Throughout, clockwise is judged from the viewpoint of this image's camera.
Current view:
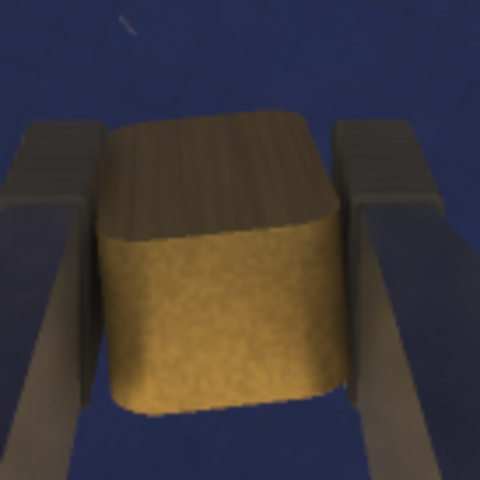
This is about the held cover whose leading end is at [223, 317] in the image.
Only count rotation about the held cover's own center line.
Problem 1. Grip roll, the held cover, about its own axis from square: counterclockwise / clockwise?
Counterclockwise
